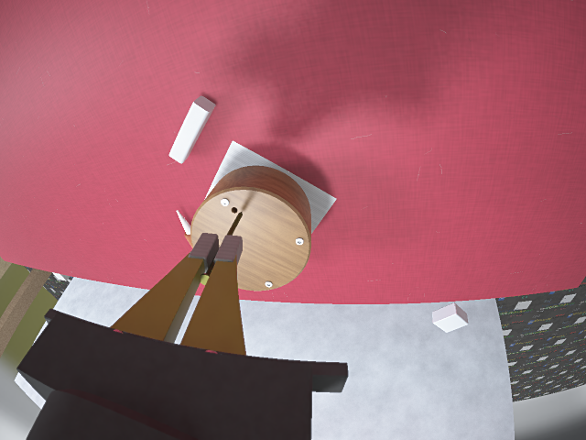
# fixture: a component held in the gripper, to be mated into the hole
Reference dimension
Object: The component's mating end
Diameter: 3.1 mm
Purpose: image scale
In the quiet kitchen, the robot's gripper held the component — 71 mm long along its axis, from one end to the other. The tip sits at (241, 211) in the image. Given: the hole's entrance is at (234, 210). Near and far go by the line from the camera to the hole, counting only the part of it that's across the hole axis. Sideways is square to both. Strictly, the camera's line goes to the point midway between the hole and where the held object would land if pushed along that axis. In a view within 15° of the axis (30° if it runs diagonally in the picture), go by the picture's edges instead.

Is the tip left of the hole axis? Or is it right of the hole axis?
right
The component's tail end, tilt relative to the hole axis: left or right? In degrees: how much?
left, 2°
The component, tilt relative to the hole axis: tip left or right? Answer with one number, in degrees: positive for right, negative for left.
2
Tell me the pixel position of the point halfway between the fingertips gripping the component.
(222, 241)
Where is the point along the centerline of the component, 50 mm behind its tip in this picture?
(218, 254)
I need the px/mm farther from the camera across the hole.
1.3
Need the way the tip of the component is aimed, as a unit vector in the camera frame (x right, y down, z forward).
[0.09, -0.47, 0.88]
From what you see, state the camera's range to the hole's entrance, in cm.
19.6 cm
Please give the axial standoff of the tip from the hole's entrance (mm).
0 mm
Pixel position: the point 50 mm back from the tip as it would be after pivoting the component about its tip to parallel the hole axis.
(222, 255)
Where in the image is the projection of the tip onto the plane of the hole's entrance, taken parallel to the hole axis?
(242, 211)
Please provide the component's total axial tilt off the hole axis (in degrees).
2°
